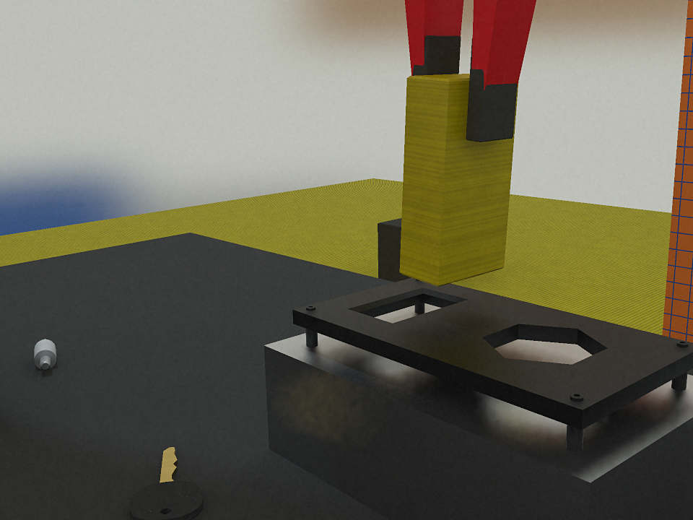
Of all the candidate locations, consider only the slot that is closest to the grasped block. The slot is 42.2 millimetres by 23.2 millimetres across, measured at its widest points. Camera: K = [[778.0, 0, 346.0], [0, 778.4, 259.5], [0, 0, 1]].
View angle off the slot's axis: 73 degrees
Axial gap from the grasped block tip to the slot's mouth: 0.0144 m
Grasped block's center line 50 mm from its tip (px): [459, 153]
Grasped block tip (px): [452, 271]
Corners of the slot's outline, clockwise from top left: [354, 308], [423, 289], [461, 299], [392, 321]
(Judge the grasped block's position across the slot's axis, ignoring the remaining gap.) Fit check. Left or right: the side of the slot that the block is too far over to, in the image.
Right
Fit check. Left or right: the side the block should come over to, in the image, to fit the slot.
Left
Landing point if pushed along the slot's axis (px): [452, 304]
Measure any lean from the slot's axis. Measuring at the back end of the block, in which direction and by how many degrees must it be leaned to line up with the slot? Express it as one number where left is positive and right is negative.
+3°
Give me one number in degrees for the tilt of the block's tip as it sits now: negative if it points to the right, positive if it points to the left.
+3°
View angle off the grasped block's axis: 73 degrees
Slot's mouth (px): [408, 304]
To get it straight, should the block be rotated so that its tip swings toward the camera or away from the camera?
Toward the camera
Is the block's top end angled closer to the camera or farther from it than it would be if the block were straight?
It's angled closer to the camera.
